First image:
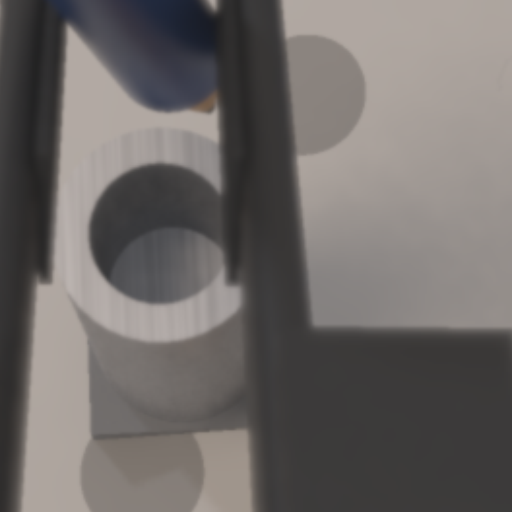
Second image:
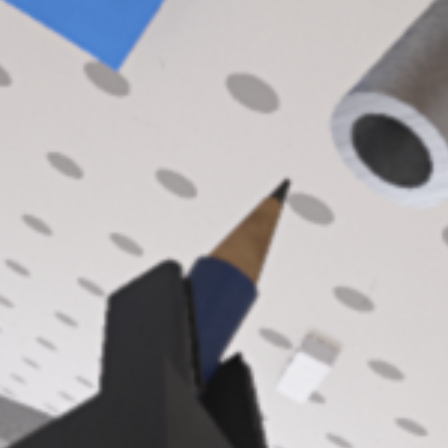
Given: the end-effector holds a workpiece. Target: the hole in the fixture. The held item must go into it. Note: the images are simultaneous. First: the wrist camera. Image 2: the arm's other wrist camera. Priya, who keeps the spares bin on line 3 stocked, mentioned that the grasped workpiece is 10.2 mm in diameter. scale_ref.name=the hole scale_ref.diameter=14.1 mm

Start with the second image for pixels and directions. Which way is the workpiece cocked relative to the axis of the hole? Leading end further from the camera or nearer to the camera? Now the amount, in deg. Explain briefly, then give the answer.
Leading end at (288, 180)
20 mm back along its center line: (222, 285)
If it were straight, that would be at (207, 270)
The difference has a component of 2.6 px further from the camera
At about 3.3 px/mm, that's 2.6 / 3.3 = 0.8 mm
Its back end leans asin(0.8 / 20) = 2° that way, so its leading end points nearer to the camera
Answer: 2 deg nearer
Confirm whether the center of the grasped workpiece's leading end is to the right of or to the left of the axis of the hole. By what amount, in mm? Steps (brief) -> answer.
Leading end at (288, 180), hole at (391, 151)
Gap along the axis ≈ 12.2 mm
Pushed straight in, it lands at (331, 132)
Its miss has a component of 57.5 px to the left
Scale that way ≈ 6.67 px/mm
Offset = 57.5 / 6.67 = 8.6 mm
Answer: 8.6 mm left
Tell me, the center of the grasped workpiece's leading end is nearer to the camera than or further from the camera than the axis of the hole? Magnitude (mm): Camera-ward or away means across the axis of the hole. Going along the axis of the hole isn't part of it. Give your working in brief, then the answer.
The second image: leading end at (288, 180), hole at (391, 151)
The first image: leading end at (209, 108), hole at (159, 233)
Let g be the gap along the axis, d the offset away from the second image's camera, and s the offset to the right in the second image
s ≈ -8.6 mm
In the second image it looks 13.0 mm out along the axis: 0.77 g + 0.64 d + 0.02 s = 13.0
In the first image it looks 10.3 mm out along the axis: 0.22 g + 0.95 d - 0.23 s = 10.3
Solving: g = 12.2 mm, d = 5.9 mm
Answer: 5.9 mm further
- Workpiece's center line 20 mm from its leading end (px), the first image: (169, 51)
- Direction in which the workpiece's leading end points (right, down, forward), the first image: [0.22, 0.29, 0.93]
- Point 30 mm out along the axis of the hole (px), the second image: (279, 285)
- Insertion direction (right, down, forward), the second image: [0.61, -0.73, 0.32]
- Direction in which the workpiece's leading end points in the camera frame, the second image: [0.50, -0.82, 0.27]
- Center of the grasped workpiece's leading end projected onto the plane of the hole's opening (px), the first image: (212, 142)
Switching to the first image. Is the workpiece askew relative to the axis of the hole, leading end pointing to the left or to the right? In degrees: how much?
8 deg right
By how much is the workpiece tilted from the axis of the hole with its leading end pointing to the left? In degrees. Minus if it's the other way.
-8
